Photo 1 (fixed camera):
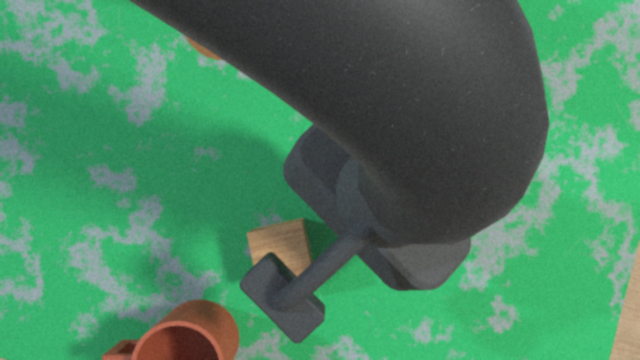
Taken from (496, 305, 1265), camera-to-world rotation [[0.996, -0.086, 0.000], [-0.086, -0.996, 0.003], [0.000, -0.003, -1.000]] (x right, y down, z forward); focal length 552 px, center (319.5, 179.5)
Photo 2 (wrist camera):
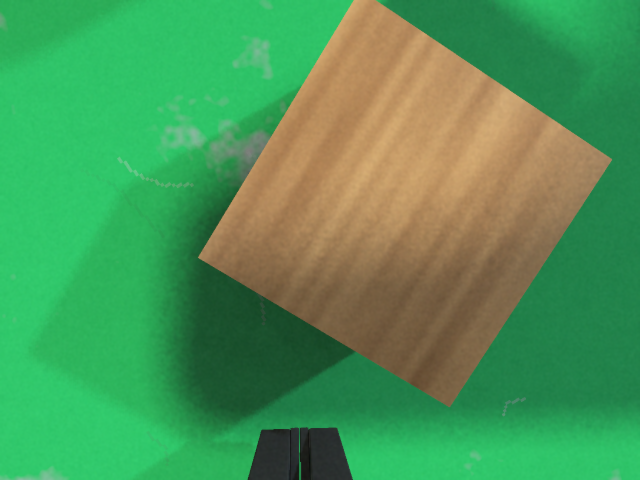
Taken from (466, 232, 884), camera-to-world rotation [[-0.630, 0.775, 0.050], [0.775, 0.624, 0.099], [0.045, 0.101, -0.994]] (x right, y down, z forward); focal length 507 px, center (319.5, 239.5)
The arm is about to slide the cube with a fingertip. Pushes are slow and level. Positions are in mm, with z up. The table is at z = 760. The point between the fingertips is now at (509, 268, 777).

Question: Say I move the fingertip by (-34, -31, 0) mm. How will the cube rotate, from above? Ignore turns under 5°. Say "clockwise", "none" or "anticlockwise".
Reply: clockwise

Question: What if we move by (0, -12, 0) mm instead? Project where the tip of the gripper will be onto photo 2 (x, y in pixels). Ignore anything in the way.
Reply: (256, 410)

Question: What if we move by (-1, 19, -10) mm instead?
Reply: (362, 464)
